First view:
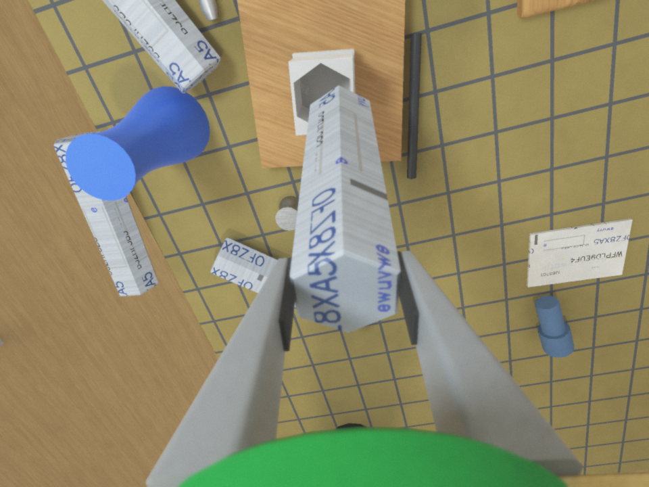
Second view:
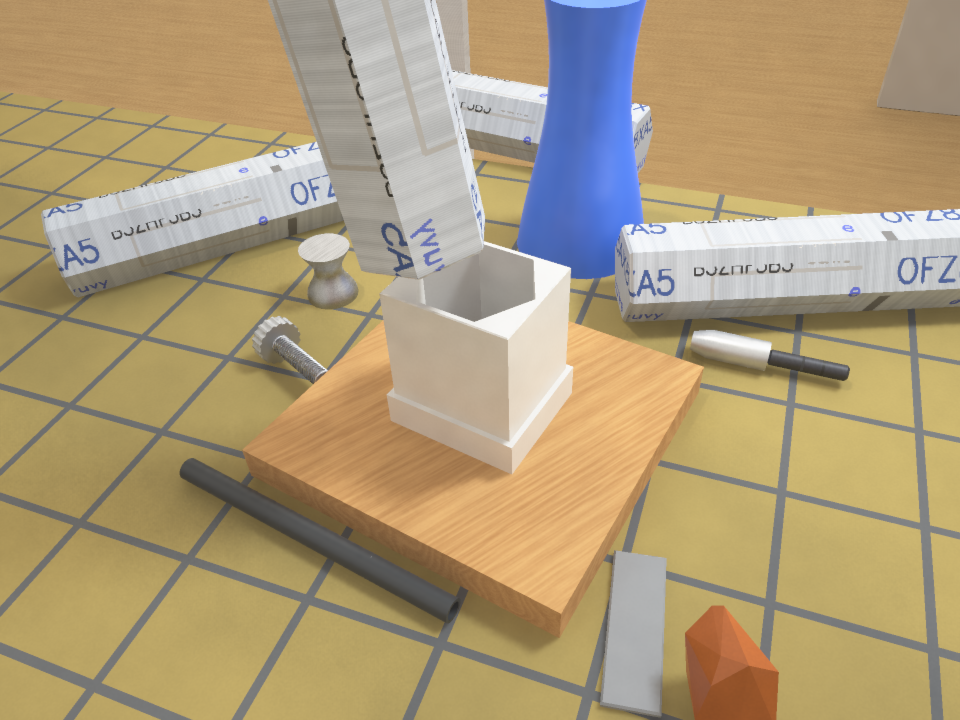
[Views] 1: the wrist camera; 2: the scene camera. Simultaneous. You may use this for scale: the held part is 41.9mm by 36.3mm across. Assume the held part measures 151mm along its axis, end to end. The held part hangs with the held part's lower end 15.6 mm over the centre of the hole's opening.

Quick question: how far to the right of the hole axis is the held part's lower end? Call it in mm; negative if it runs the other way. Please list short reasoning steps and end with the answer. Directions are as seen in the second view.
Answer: Tip at (425, 246), hole at (476, 279)
Gap along the axis ≈ 15.6 mm
Pushed straight in, it lands at (429, 288)
Its miss has a component of 47.0 px to the left
Scale that way ≈ 3.18 px/mm
Offset = 47.0 / 3.18 = 14.8 mm
Answer: -14.8
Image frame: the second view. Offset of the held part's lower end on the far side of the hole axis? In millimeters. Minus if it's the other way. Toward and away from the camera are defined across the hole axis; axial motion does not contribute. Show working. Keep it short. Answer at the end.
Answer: Tip at (425, 246), hole at (476, 279)
Gap along the axis ≈ 15.6 mm
Pushed straight in, it lands at (429, 288)
Its miss has a component of 5.7 px nearer to the camera
Scale that way ≈ 1.88 px/mm
Offset = 5.7 / 1.88 = 3.0 mm
Answer: -3.0
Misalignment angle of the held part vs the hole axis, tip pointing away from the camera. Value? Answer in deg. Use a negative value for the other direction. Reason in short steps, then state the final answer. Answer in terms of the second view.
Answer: If it were straight, the held part would be seen about 57° from end-on
It's seen about 64° from end-on
Its back end leans 64 - 57 = 7° further from the camera, so its tip points nearer to the camera
Answer: -7
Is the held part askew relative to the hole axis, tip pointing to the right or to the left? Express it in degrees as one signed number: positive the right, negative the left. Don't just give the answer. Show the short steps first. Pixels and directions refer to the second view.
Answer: Tip at (425, 246)
50 mm back along its center line: (378, 79)
If it were straight, that would be at (409, 82)
The difference has a component of 32.1 px to the left
At about 3.86 px/mm, that's 32.1 / 3.86 = 8.3 mm
Its back end leans asin(8.3 / 50) = 10° that way, so its tip points to the right
Answer: +10
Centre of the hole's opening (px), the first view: (323, 98)
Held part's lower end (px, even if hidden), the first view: (340, 118)
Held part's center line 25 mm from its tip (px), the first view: (341, 135)
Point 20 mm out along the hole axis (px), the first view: (321, 103)
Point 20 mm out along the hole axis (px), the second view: (473, 225)
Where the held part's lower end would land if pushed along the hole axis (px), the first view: (340, 113)
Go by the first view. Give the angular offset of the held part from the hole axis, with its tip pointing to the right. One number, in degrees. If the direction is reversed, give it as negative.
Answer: -1
